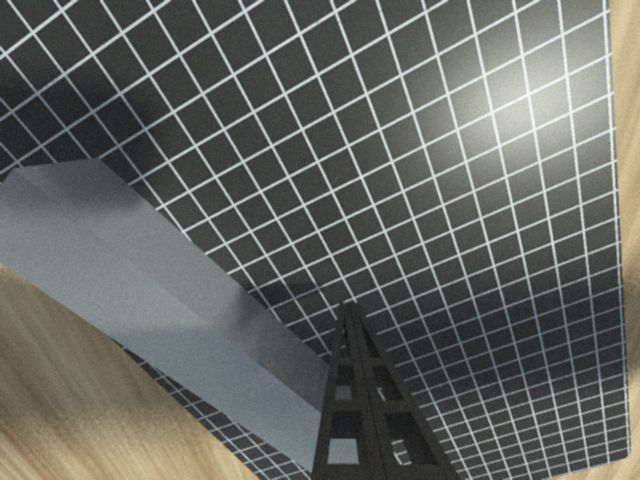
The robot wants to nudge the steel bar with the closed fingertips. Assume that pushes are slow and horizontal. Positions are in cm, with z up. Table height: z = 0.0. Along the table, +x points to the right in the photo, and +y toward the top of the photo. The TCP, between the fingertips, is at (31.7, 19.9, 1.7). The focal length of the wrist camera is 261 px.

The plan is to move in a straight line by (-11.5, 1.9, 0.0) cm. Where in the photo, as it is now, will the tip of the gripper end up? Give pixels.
(15, 264)

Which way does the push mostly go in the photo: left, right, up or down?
left

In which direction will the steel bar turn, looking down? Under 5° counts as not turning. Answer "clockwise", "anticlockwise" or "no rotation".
anticlockwise

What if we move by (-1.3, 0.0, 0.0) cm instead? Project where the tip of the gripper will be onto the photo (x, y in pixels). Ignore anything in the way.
(314, 307)

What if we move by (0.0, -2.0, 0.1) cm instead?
(346, 350)

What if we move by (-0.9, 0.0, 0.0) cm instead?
(325, 307)
